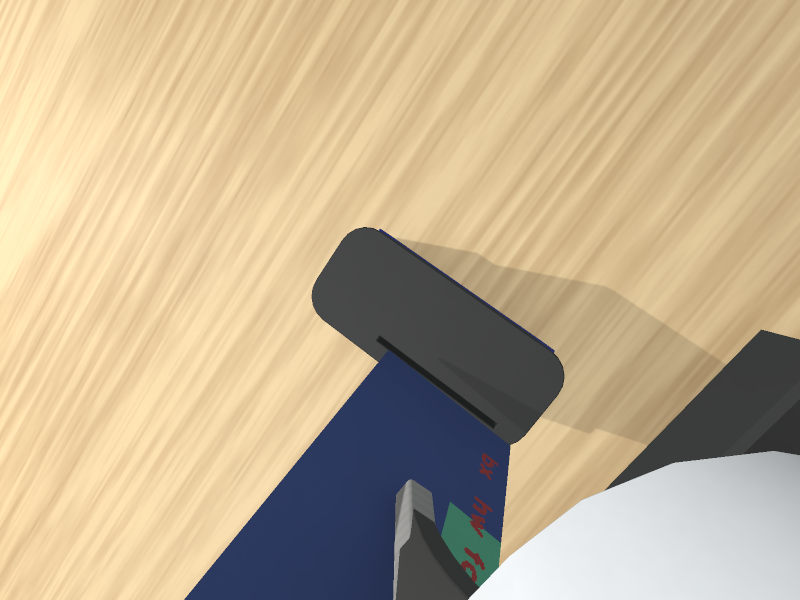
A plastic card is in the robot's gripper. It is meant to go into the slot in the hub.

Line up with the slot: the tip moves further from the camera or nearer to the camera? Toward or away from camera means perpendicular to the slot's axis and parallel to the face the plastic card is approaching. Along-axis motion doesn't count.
Nearer
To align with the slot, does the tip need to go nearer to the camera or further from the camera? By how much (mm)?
1.7 mm nearer
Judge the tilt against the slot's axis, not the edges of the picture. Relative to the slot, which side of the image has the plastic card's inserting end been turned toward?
Right
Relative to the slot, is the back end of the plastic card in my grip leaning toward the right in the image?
No
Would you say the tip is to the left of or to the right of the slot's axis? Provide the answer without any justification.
Right
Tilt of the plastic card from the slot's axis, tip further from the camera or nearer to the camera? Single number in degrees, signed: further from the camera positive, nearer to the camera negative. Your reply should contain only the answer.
-19.3
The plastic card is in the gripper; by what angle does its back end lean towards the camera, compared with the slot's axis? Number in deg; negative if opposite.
-19.3
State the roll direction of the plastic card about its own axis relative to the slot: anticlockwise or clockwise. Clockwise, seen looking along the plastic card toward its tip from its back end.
Clockwise
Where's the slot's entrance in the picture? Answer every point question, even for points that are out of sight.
(435, 381)
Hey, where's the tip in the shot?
(447, 397)
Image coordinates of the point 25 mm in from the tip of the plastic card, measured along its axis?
(428, 446)
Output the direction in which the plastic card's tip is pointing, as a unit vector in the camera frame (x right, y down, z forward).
[0.35, -0.33, 0.88]
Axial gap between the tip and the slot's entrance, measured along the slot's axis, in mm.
9.6 mm
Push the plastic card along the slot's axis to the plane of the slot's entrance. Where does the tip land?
(449, 389)
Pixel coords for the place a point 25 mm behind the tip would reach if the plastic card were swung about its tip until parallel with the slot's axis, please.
(443, 425)
